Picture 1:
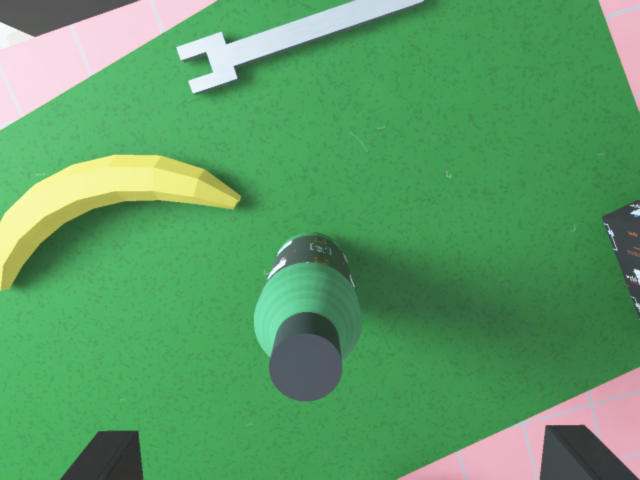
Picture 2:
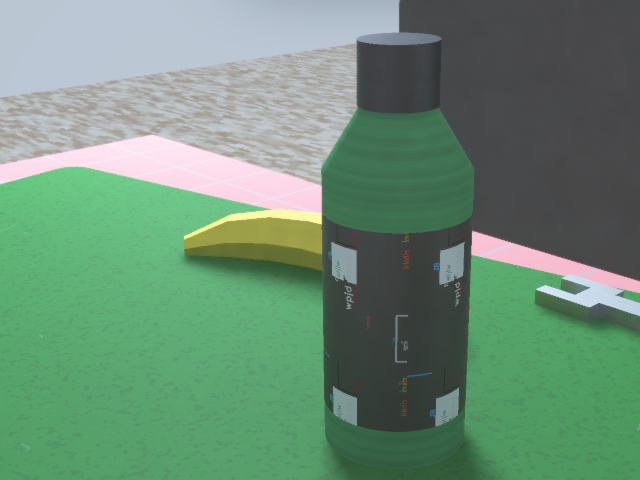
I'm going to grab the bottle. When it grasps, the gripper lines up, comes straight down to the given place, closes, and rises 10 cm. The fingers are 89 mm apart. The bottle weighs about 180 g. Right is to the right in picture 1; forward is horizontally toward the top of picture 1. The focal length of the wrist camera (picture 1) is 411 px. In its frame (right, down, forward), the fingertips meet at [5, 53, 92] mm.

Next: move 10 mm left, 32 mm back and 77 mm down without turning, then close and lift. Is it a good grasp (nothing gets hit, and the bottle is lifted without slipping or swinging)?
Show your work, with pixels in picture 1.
Open fingertips: [200, 403] and [410, 400]
Their height above the table: 133 mm
Way in: clear.
The fingers overlap it by 15 mm from their tips.
They meet a corner or a slope.
That's too steep for friction to hold.
Answer: No
